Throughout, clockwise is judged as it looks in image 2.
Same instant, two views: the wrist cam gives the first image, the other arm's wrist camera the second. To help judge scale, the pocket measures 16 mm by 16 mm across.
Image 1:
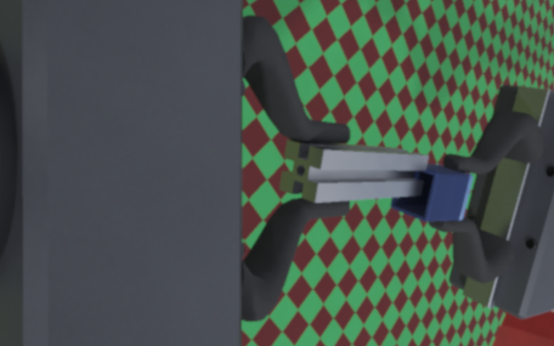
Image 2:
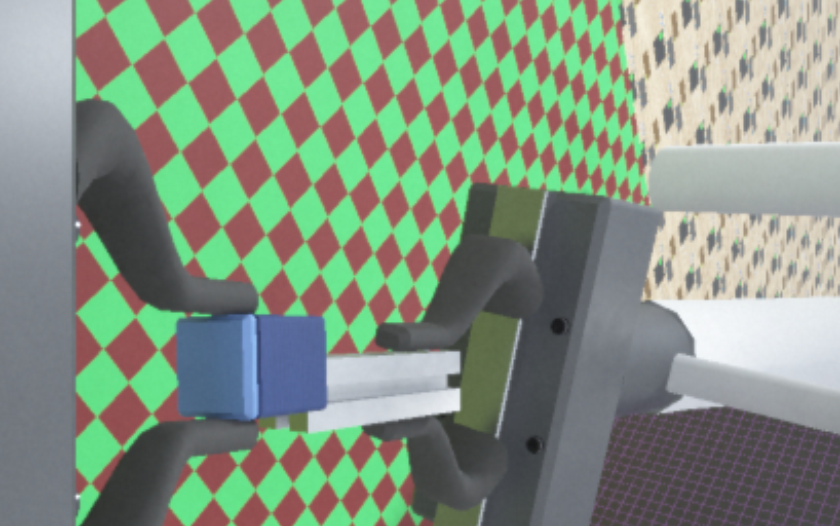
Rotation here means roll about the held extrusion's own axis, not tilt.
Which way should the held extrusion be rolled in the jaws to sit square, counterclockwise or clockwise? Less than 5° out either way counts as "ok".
Clockwise

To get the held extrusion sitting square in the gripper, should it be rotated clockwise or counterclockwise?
Clockwise
